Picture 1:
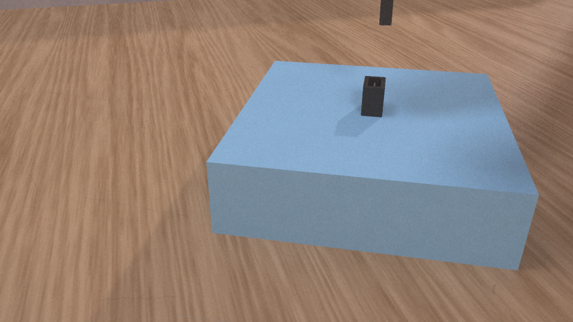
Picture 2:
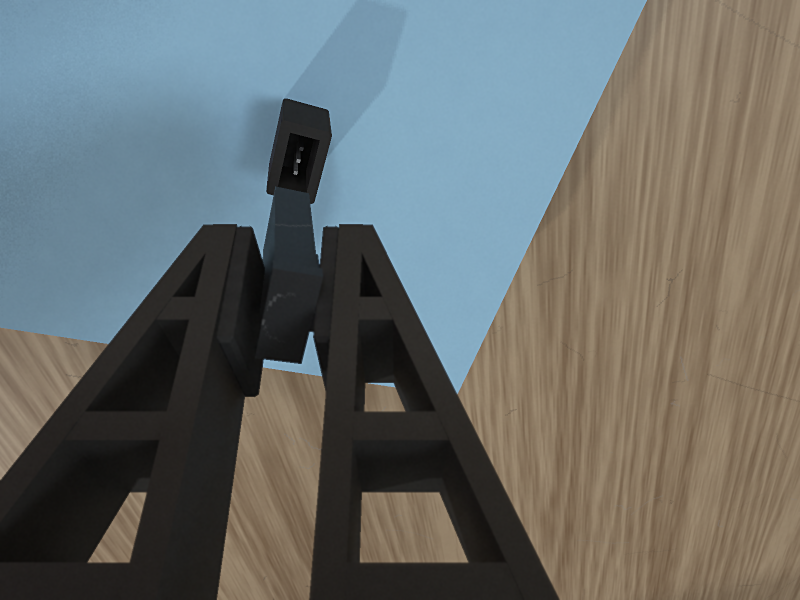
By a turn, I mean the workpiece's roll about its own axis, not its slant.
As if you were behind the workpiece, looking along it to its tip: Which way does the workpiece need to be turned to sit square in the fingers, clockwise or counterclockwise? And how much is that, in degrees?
16° counterclockwise
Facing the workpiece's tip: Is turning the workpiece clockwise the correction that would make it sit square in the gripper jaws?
Yes
